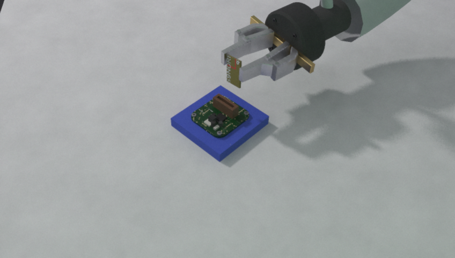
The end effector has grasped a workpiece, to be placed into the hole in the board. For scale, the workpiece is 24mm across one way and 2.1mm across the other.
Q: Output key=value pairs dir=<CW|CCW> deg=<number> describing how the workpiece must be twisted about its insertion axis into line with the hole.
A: dir=CCW deg=10
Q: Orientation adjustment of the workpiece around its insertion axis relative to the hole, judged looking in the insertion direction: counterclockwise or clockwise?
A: counterclockwise
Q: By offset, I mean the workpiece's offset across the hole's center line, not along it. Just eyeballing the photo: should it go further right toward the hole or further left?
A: It should go further left.
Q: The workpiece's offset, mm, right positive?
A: 8.4 mm
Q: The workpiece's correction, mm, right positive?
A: -8.4 mm
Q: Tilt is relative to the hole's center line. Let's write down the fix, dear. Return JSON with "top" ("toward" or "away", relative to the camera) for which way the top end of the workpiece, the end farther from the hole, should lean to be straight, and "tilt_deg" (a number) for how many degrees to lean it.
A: {"top": "toward", "tilt_deg": 15}
